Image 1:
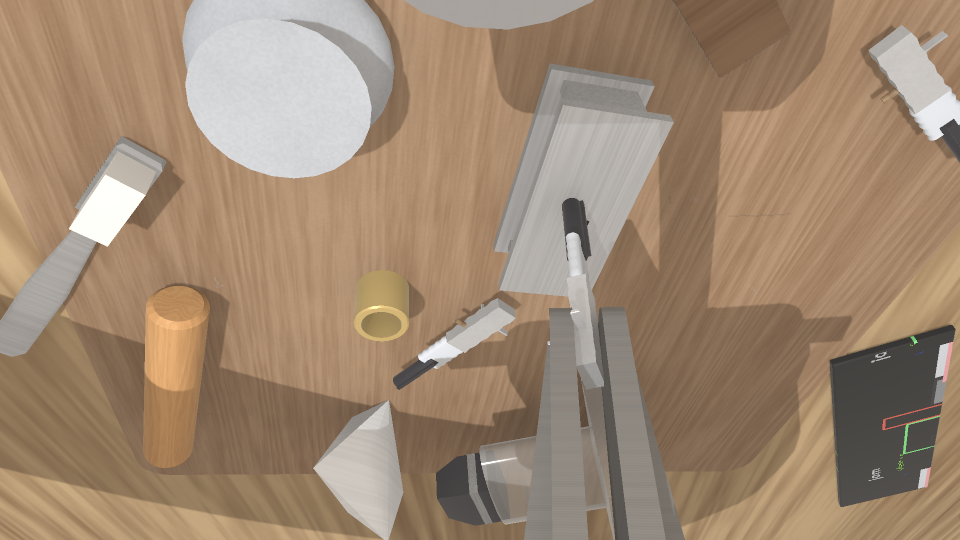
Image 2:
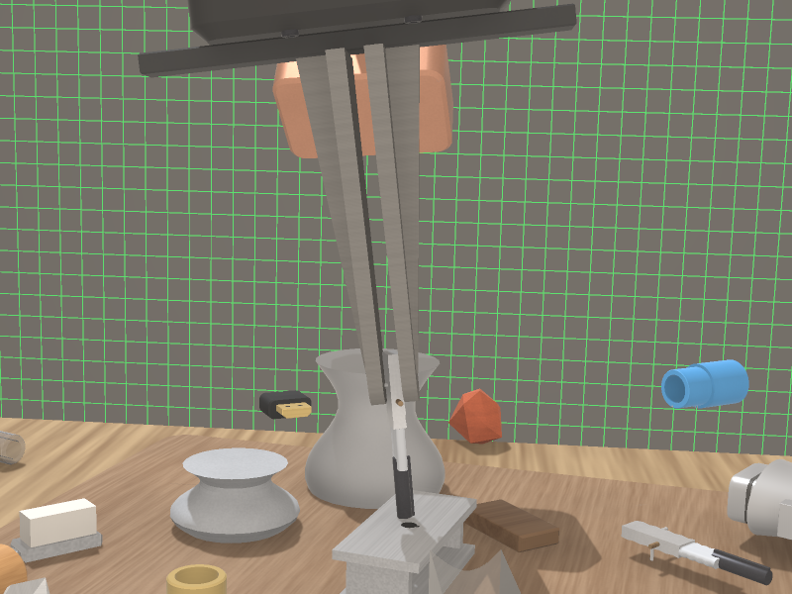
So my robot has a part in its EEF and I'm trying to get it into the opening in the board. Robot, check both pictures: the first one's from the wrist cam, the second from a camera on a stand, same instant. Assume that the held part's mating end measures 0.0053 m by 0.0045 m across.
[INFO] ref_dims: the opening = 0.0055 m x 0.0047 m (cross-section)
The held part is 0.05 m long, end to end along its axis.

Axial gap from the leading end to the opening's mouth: 0 mm
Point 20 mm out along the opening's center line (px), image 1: (593, 280)
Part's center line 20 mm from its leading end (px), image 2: (399, 451)
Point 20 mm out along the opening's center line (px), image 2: (410, 459)
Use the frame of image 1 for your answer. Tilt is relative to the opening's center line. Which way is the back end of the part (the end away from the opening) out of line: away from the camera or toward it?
Toward it
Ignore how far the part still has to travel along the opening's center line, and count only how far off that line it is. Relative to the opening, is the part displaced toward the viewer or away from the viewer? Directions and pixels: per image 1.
Toward the viewer
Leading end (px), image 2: (404, 516)
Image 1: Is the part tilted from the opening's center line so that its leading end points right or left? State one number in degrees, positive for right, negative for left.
6
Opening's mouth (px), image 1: (576, 221)
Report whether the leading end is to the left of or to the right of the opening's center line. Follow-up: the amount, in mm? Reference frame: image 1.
0 mm
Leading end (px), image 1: (571, 205)
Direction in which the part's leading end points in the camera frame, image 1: [0.03, -0.70, 0.72]
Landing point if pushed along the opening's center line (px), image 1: (571, 204)
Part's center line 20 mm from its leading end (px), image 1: (578, 263)
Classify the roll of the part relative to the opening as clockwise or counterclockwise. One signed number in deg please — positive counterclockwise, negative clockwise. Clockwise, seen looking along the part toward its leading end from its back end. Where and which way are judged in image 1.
33
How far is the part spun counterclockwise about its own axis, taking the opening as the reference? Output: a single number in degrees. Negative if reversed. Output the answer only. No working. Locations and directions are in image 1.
33
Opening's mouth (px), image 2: (409, 525)
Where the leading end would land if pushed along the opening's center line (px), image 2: (404, 517)
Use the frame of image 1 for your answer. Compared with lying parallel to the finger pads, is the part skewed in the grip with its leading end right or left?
Left
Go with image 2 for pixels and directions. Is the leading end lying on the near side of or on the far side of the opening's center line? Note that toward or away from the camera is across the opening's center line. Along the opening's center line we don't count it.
Far side
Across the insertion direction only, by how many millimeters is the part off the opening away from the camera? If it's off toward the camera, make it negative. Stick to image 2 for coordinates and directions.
+6 mm
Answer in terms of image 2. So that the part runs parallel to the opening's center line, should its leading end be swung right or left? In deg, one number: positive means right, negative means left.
-6
